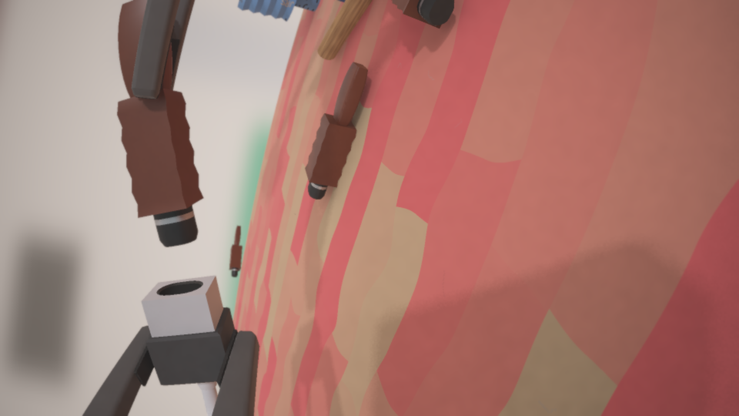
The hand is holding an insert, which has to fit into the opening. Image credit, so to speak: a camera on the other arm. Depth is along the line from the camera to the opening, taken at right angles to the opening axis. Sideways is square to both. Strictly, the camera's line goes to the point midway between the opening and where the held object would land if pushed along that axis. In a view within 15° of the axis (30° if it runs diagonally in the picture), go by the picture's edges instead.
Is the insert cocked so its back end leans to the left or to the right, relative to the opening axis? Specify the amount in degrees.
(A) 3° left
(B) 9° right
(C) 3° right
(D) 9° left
A
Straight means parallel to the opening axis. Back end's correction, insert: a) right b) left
a
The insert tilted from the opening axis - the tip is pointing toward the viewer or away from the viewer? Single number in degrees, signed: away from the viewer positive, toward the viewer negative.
1
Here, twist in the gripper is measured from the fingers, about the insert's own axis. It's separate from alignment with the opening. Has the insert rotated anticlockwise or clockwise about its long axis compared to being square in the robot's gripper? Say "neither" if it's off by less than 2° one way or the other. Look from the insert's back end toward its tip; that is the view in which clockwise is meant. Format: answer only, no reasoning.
Clockwise
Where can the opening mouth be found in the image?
[179, 287]
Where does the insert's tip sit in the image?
[180, 242]
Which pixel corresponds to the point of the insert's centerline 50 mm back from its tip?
[144, 44]
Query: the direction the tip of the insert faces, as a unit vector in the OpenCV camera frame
[0.15, 0.96, 0.22]
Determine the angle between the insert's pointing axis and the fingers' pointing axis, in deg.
18°
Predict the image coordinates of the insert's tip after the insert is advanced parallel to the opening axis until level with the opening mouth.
[190, 286]
